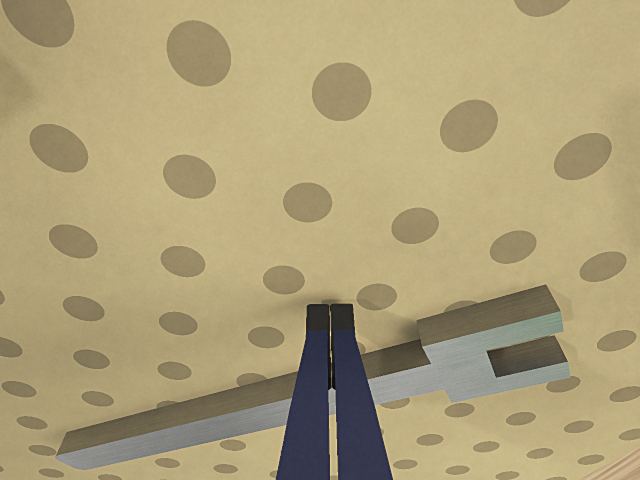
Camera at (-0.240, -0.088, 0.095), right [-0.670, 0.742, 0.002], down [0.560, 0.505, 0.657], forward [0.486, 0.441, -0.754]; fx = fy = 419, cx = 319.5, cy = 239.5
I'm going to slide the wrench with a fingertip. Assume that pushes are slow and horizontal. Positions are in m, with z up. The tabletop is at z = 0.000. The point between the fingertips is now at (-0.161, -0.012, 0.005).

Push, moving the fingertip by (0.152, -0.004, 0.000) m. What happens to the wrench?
It slides, and turns counterclockwise by about 10° (seen from above).
